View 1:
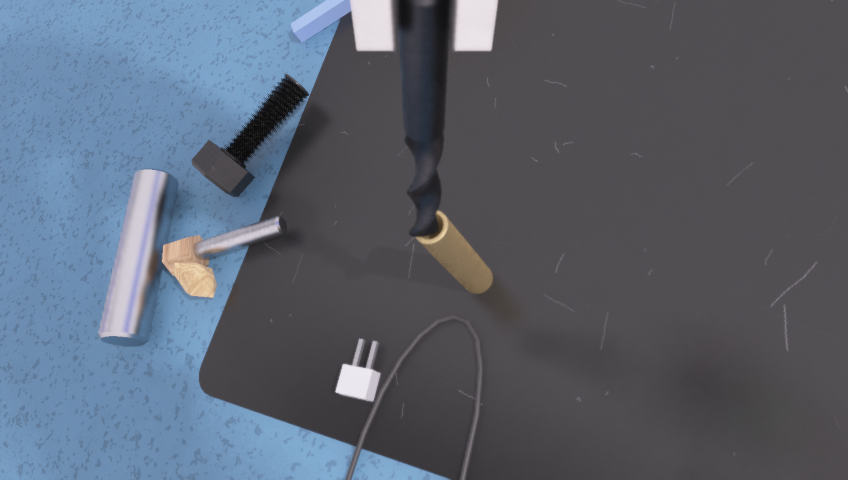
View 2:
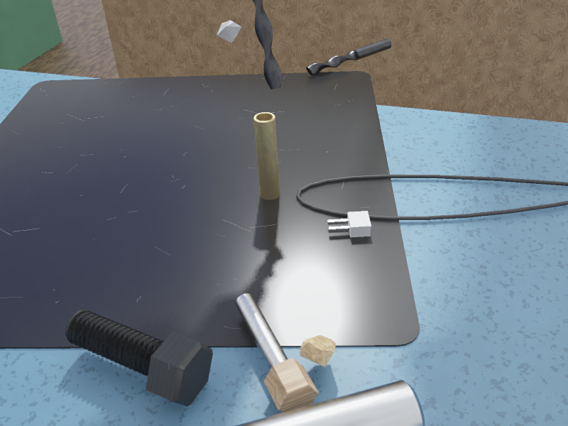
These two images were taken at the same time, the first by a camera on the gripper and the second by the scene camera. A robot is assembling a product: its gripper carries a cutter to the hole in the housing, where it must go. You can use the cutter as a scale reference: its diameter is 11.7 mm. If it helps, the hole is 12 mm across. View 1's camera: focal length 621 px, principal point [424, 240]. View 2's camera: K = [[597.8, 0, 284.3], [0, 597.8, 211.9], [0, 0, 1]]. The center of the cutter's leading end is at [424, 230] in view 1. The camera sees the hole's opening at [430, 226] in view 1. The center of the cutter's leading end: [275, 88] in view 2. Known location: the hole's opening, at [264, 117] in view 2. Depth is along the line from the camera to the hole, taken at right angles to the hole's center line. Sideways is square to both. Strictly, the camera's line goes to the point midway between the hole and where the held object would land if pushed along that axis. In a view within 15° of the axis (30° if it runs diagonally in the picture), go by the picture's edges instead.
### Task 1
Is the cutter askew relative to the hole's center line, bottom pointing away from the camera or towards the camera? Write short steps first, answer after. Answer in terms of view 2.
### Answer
If it were straight, the cutter would be seen about 65° from end-on
It's seen about 86° from end-on
Its top leans 86 - 65 = 21° away from the camera, so its bottom points towards the camera
=> Towards
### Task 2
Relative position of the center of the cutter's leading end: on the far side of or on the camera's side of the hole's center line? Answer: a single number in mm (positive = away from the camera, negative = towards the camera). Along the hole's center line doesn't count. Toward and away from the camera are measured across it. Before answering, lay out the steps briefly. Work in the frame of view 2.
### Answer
View 2: bottom at [275, 88], hole at [264, 117]
View 1: bottom at [424, 230], hole at [430, 226]
Let g be the gap along the axis, d the offset away from view 2's camera, and s the offset to the right in view 2
s ≈ 9.1 mm
In view 2 it looks 18.9 mm out along the axis: 0.89 g + 0.46 d - 0.01 s = 18.9
In view 1 it looks 0.3 mm out along the axis: 0.54 g - 0.65 d - 0.53 s = 0.3
Solving: g = 17.8 mm, d = 6.9 mm
=> +6.9
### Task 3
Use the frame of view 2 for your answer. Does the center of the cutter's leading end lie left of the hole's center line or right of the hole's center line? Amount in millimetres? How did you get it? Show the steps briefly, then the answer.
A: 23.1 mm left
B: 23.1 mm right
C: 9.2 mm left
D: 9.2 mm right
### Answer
Bottom at [275, 88], hole at [264, 117]
Gap along the axis ≈ 17.8 mm
Pushed straight in, it lands at [276, 111]
Its miss has a component of 13.0 px right
Scale that way ≈ 1.42 px/mm
Offset = 13.0 / 1.42 = 9.2 mm
=> D
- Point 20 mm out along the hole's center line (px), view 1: [410, 205]
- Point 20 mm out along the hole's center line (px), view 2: [262, 90]
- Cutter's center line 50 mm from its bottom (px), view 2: [260, 13]
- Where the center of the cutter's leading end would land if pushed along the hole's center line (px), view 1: [440, 248]
